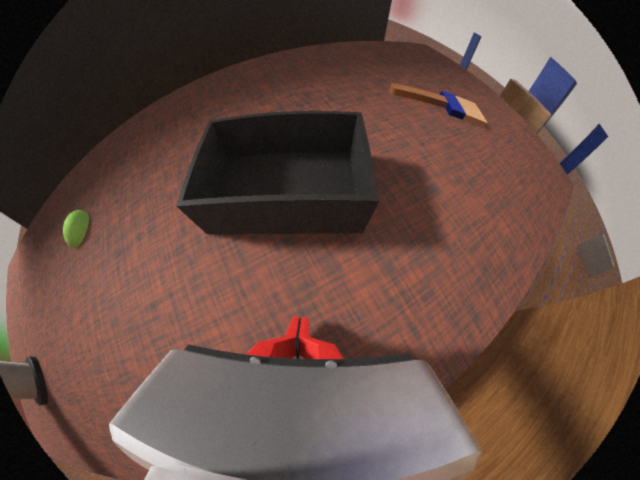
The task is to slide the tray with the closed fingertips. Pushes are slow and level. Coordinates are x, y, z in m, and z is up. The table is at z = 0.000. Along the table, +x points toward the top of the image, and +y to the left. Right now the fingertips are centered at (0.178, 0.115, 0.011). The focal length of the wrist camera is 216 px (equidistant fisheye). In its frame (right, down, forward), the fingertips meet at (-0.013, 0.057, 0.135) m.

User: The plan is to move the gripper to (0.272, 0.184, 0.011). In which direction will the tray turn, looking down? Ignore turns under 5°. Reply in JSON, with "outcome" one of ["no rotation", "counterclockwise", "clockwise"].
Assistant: {"outcome": "clockwise"}

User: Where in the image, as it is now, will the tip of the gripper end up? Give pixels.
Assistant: (222, 202)

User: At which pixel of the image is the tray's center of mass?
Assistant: (281, 174)

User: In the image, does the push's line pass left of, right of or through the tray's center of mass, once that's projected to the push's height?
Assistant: Left of it

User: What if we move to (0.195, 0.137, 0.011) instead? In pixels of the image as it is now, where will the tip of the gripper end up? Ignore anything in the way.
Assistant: (269, 299)
